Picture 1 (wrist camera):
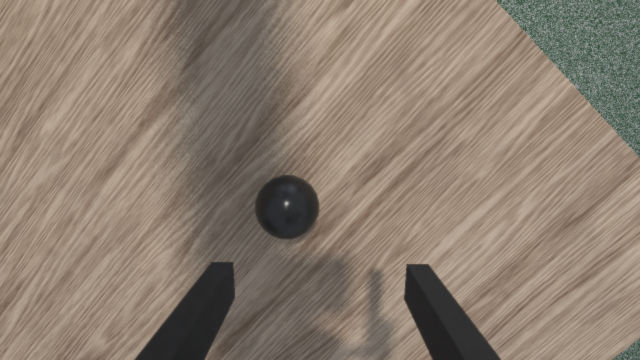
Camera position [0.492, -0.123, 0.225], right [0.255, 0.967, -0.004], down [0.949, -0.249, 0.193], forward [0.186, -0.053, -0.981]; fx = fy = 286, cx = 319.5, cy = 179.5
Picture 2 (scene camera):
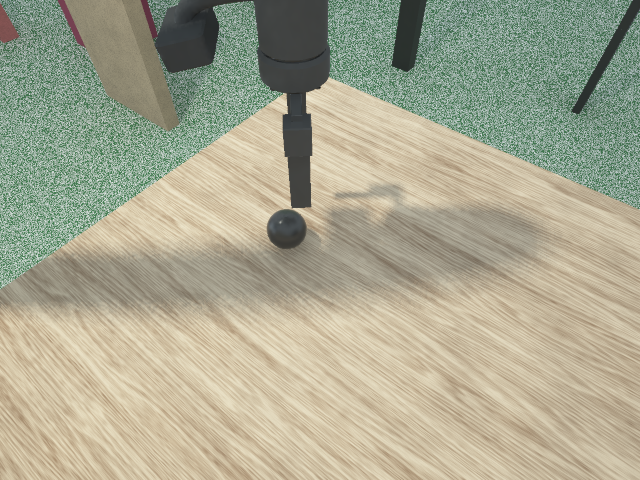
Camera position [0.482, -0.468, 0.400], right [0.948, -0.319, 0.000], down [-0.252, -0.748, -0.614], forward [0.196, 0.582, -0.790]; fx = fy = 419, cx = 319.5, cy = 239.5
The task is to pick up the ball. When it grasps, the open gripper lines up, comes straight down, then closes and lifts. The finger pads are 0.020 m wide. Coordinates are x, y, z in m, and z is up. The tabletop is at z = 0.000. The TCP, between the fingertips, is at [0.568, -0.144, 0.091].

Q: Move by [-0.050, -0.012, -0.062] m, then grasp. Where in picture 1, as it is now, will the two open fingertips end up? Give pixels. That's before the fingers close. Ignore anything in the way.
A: [222, 171] and [347, 172]

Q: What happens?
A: It slips out as the fingers close.

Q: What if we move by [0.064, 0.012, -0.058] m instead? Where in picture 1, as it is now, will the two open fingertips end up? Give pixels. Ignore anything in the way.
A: [299, 308] and [415, 309]

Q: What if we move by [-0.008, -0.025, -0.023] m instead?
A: [202, 255] and [349, 257]

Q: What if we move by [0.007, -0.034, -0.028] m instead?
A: [199, 276] and [339, 277]

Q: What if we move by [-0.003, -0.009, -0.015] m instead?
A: [225, 262] and [379, 264]
